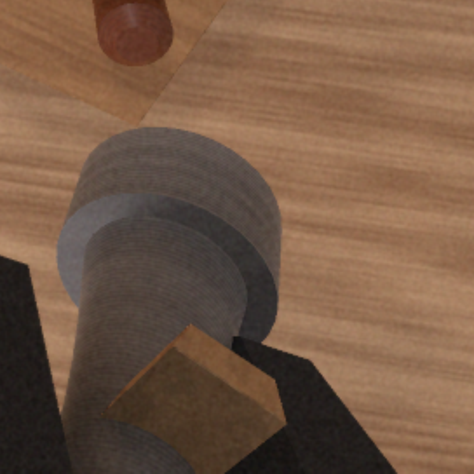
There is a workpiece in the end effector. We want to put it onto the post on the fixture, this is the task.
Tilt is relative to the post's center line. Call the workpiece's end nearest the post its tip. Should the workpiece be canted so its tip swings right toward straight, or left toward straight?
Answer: Left
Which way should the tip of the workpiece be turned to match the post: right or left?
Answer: Left
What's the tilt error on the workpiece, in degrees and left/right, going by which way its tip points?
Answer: 16° right
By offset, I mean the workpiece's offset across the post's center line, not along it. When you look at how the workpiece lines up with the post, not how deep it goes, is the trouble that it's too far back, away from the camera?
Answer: Yes
